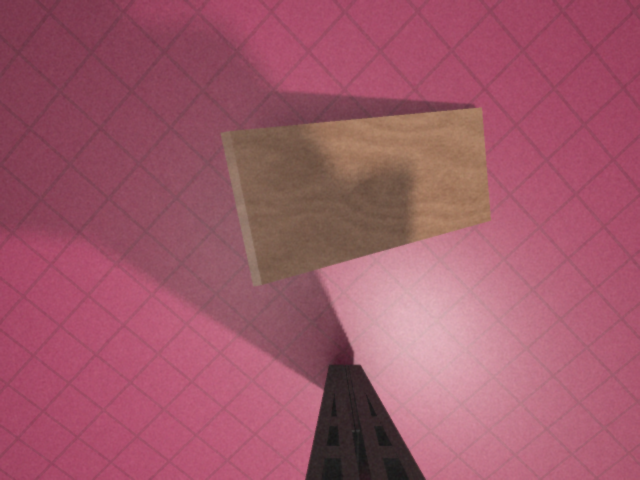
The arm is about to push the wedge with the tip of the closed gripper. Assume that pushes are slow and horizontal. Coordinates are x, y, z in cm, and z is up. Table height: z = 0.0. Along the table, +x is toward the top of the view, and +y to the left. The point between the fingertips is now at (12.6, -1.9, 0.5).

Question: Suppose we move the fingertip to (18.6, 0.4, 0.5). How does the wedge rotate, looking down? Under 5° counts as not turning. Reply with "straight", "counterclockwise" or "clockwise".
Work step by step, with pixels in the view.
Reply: The push goes from (344, 384) to (271, 205).
In the view, it goes mostly up.
The center of mass is at (343, 191).
The push's line passes left of the center of mass.
Pushing up, left of the center of mass, turns it clockwise.
Answer: clockwise

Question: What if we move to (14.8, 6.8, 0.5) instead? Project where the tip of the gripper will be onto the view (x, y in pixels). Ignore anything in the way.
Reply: (77, 321)
